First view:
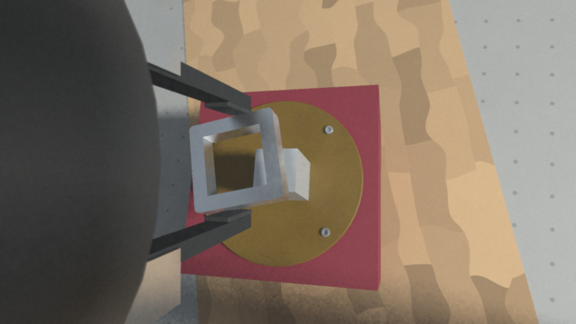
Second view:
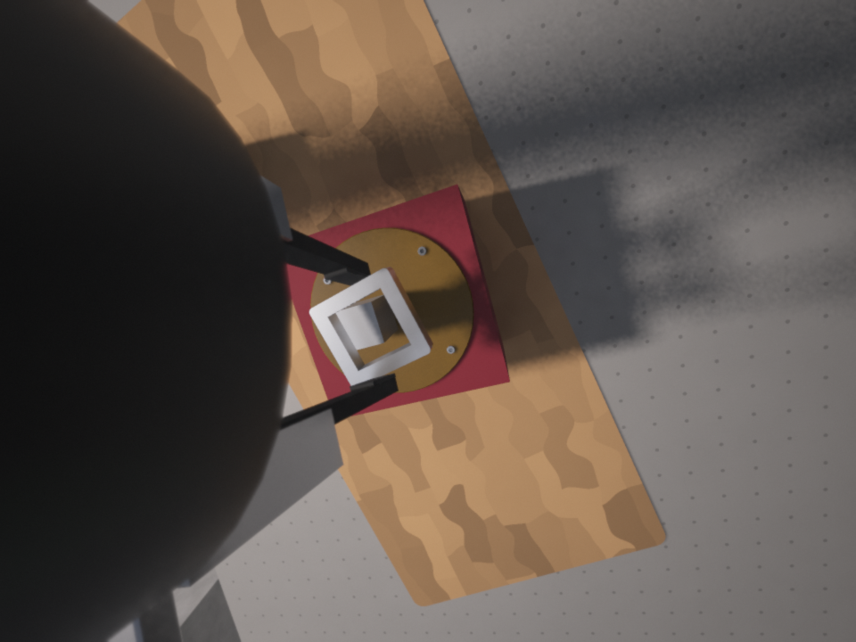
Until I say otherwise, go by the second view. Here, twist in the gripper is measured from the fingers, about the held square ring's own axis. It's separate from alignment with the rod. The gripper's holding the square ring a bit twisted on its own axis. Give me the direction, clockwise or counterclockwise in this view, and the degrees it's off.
Counterclockwise, 12°
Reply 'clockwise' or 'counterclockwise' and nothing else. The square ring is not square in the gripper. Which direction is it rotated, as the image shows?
counterclockwise
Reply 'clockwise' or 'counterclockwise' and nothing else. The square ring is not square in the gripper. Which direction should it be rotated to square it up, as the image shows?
clockwise
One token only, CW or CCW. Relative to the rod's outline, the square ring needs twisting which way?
CW
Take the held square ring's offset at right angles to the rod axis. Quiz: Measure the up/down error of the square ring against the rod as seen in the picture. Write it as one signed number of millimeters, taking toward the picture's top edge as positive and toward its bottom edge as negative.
+3.8 mm
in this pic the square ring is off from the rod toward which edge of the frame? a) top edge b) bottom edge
a
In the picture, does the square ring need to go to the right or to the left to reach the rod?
It needs to go to the left.
